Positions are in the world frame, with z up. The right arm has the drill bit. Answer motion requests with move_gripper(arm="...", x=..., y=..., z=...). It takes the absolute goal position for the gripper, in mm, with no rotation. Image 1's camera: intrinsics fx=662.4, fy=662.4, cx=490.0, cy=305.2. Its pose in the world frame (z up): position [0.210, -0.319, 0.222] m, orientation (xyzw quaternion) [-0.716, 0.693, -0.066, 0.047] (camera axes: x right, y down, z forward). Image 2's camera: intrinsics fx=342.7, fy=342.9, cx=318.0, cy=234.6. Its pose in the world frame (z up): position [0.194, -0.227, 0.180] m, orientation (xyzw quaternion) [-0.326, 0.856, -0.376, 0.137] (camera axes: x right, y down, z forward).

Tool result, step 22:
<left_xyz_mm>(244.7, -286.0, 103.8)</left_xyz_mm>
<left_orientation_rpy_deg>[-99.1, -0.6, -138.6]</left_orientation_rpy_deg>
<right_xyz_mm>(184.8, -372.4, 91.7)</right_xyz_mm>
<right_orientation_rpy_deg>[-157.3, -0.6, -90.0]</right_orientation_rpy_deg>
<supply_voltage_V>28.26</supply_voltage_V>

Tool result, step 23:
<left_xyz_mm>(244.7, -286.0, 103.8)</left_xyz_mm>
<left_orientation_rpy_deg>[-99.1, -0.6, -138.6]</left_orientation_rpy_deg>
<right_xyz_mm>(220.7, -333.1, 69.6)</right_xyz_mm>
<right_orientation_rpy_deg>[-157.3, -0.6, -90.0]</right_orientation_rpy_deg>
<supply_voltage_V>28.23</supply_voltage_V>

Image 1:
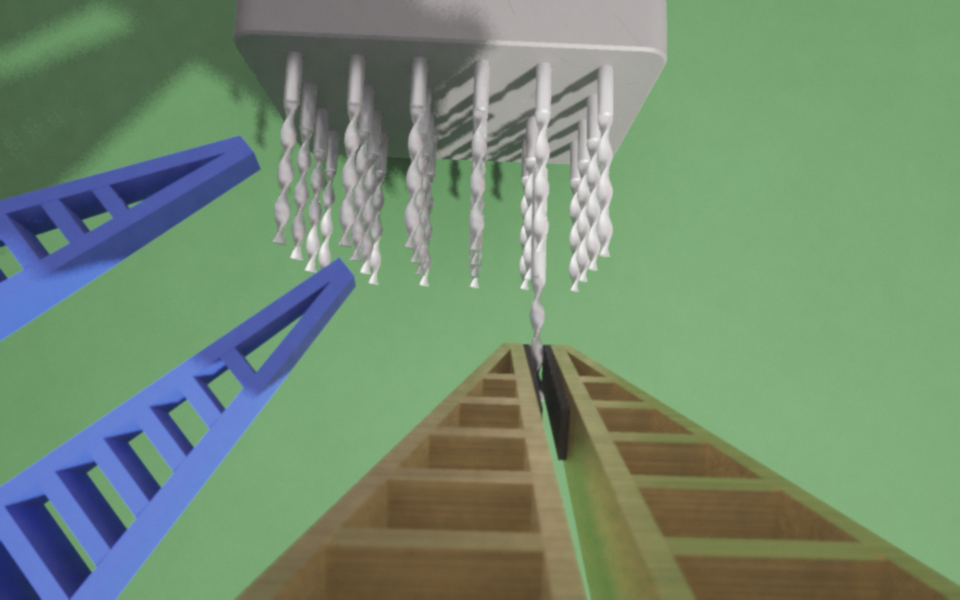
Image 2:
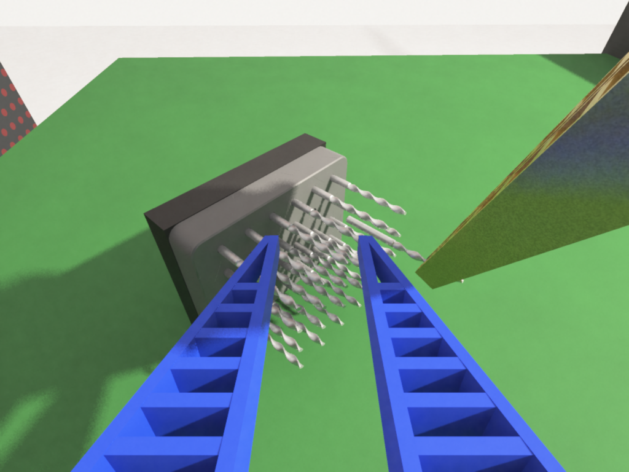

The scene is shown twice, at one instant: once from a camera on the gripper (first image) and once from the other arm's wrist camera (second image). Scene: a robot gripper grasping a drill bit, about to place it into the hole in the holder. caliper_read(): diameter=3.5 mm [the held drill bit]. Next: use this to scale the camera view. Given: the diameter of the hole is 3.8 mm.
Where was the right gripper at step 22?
(184.8, -372.4, 91.7)
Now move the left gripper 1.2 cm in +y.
move_gripper(arm="left", x=244.7, y=-274.0, z=103.8)
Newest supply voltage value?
28.23 V
